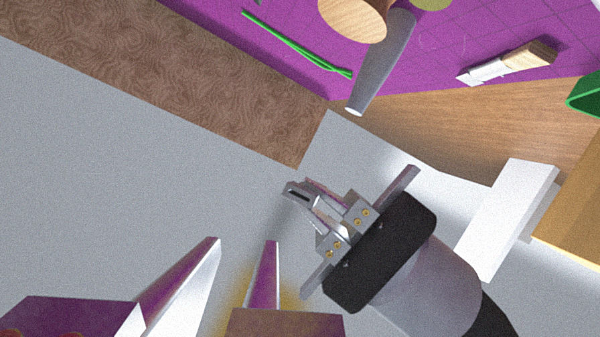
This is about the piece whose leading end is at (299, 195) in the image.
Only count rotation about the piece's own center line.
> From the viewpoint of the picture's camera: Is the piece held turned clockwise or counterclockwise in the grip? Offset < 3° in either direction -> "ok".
Counterclockwise
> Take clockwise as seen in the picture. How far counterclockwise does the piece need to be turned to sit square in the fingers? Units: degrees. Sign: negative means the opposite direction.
-14.2
